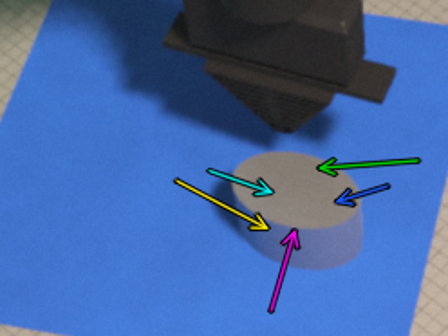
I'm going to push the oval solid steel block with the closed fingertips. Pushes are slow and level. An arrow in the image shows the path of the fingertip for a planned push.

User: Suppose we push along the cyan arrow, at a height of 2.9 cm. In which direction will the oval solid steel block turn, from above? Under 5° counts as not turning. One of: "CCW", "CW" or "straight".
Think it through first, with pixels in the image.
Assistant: The push goes from (209, 170) to (271, 192).
In the image, it goes mostly right.
The center of mass is at (298, 210). Projected to the push's height, it's at (297, 201).
The push's line passes through the center of mass.
Pushing right, through the center of mass, slides it with almost no turn.
Answer: straight
